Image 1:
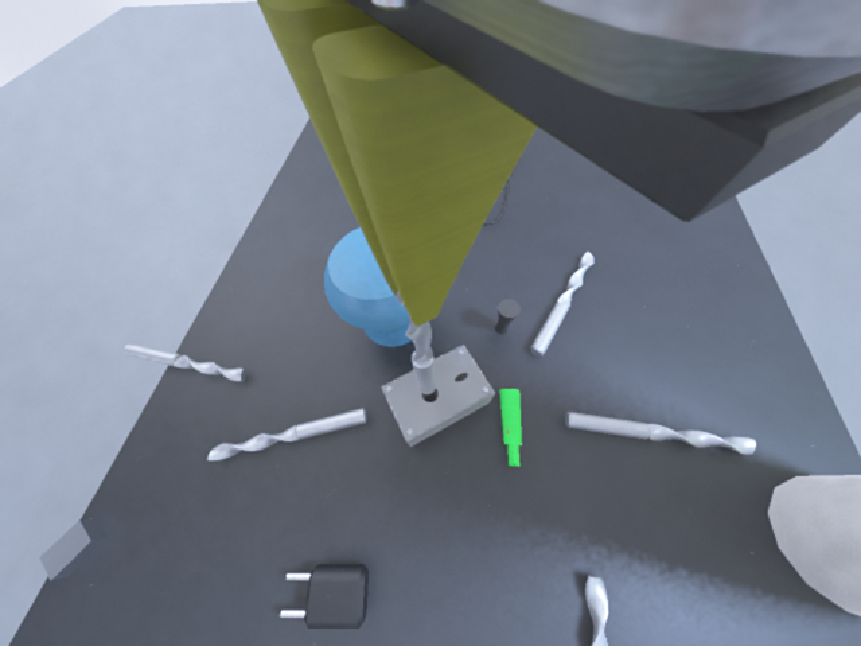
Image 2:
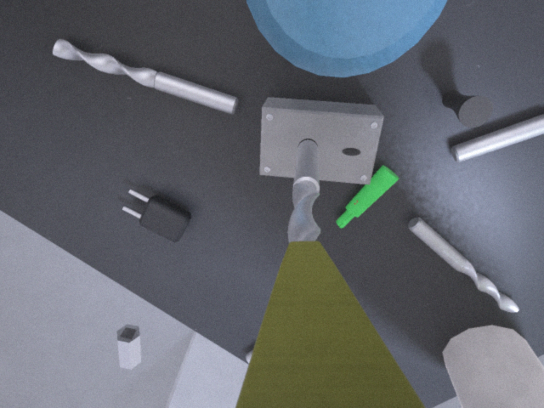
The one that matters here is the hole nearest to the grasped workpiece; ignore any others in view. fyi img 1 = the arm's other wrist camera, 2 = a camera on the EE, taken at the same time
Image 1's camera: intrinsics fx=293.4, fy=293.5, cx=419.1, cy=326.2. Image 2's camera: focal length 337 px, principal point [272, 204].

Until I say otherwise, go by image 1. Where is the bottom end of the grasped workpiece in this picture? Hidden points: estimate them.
[427, 386]

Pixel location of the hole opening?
[430, 394]

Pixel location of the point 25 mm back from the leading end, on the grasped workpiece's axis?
[425, 376]

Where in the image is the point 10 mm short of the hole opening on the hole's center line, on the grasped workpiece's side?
[429, 390]

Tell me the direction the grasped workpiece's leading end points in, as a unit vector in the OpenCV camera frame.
[0.07, 0.46, 0.88]

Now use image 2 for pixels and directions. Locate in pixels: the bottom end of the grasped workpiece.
[307, 149]

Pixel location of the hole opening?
[307, 148]

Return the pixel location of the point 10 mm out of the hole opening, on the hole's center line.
[307, 153]

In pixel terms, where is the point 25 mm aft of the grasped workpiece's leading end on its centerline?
[307, 163]

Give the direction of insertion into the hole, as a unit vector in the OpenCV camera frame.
[0.11, -0.47, 0.88]

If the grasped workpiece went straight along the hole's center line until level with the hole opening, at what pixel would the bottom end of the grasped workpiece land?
[308, 143]

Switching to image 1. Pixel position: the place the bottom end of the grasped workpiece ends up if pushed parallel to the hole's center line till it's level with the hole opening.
[427, 390]

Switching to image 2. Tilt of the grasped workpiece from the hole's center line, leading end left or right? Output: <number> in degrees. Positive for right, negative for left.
0

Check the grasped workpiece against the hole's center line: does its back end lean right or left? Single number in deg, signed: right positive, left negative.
0

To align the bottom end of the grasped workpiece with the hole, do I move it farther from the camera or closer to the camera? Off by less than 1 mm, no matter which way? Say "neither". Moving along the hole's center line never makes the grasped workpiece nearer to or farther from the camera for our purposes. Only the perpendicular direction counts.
farther

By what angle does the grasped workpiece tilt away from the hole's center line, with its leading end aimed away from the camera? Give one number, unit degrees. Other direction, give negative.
0
